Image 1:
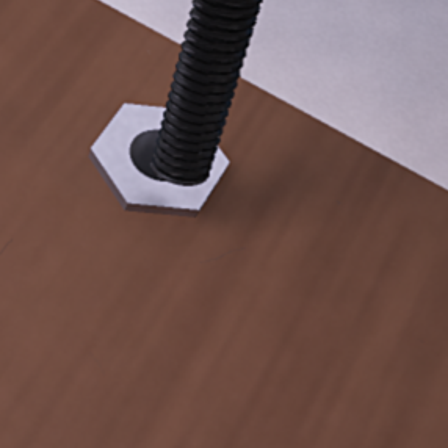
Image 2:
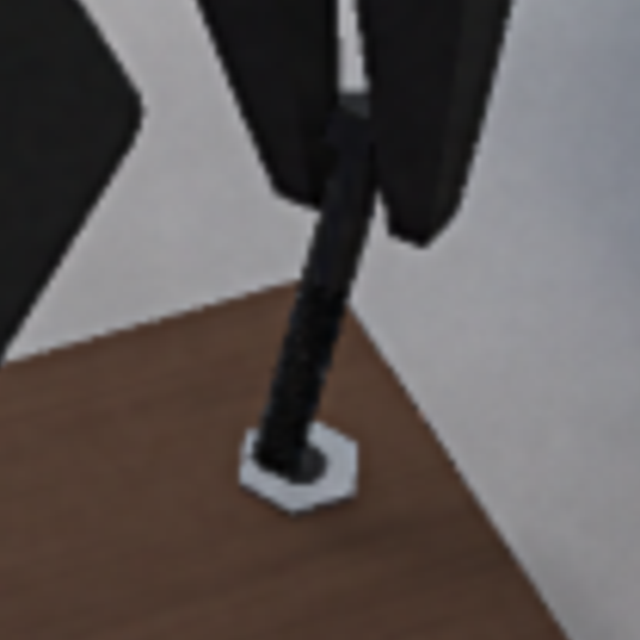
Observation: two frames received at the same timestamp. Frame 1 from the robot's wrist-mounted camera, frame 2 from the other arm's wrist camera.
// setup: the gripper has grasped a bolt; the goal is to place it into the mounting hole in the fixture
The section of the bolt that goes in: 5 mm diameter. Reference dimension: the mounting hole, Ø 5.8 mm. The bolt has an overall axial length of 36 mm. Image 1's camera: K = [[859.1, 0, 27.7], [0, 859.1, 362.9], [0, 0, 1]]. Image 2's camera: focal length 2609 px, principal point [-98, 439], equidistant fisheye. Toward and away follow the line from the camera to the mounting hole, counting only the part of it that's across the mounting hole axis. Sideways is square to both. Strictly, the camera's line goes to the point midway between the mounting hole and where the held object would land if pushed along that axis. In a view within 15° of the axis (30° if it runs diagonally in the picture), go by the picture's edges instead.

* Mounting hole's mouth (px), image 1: [160, 155]
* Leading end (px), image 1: [179, 171]
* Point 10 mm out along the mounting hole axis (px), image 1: [194, 74]
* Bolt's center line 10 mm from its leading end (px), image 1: [212, 54]
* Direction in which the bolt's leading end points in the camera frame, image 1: [-0.12, 0.72, 0.68]
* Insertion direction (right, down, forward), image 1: [-0.13, 0.41, 0.90]
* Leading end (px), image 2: [274, 463]
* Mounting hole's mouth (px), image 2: [299, 462]
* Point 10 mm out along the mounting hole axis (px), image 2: [304, 388]
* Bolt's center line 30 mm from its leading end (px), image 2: [357, 173]
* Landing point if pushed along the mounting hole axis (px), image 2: [272, 493]
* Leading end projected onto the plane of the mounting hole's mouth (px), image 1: [166, 199]
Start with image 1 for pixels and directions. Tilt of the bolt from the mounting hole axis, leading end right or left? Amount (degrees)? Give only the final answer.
Right, 7.9 deg
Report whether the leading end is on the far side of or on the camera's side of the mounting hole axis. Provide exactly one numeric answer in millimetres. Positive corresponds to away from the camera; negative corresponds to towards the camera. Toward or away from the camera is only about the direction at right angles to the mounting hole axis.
-4
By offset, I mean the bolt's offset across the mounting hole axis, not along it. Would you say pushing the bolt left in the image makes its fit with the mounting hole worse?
No
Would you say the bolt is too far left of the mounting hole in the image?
No
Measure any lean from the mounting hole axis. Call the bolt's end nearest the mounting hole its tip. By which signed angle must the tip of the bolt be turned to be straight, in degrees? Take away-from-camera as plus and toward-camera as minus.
+20.0°
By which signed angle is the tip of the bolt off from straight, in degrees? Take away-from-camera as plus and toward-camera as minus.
-20.0°
